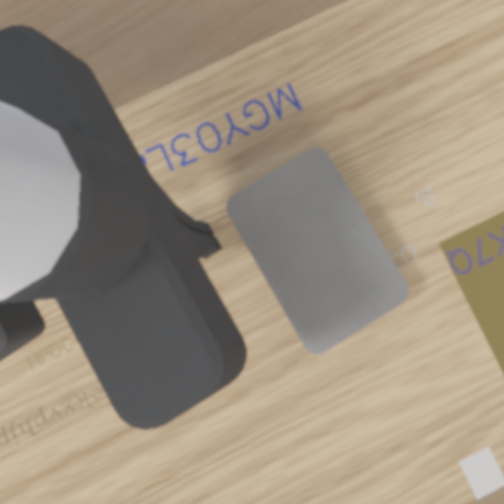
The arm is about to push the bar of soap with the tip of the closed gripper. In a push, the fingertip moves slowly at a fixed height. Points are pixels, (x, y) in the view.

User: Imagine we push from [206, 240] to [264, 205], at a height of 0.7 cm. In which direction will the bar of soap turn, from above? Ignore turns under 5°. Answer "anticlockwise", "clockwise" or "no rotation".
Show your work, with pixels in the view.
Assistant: In the view, it goes mostly right.
The center of mass is at [319, 249].
The push's line passes above the center of mass.
Pushing right, above the center of mass, turns it clockwise.
Answer: clockwise
